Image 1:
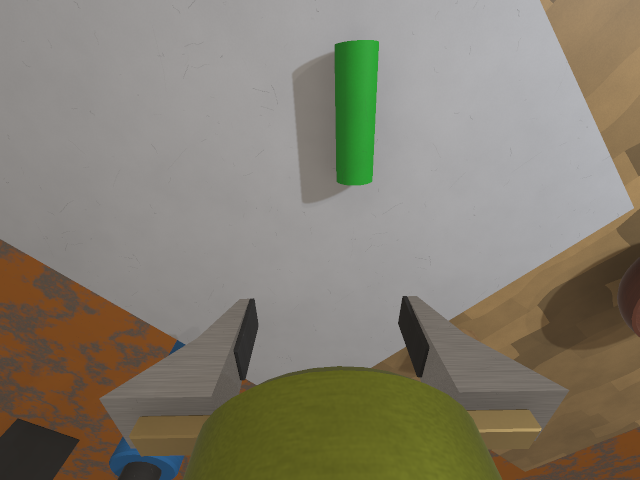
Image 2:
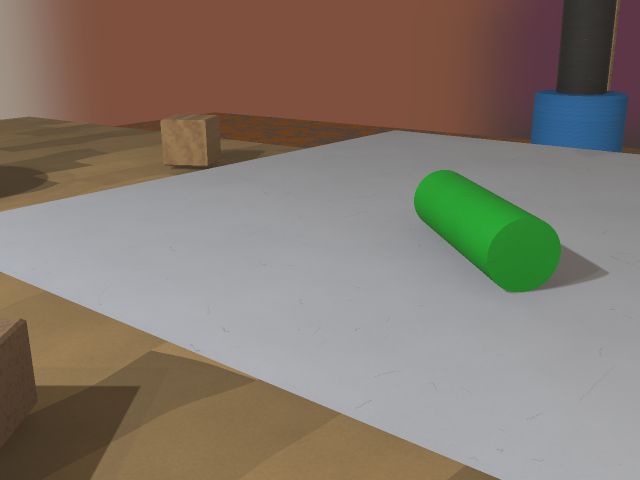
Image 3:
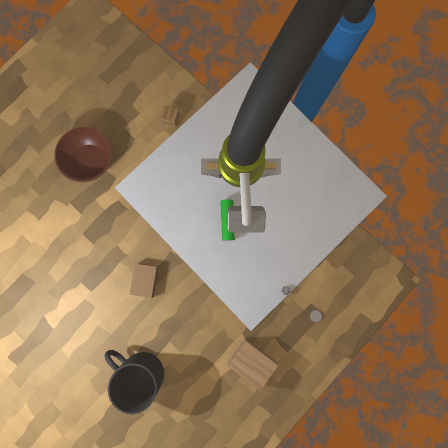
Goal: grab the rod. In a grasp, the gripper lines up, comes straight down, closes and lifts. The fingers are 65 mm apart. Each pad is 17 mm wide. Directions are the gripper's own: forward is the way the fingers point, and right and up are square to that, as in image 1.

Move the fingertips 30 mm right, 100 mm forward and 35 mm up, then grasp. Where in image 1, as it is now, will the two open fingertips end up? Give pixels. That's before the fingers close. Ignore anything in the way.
(319, 175) and (409, 174)

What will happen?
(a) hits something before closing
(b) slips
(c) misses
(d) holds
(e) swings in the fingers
d

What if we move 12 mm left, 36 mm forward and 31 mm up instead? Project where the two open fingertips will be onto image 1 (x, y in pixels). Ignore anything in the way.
(240, 218) and (366, 216)

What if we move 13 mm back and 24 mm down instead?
(257, 373) and (400, 370)

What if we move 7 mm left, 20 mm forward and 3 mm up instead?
(249, 280) and (375, 279)

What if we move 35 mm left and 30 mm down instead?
(194, 357) and (323, 355)
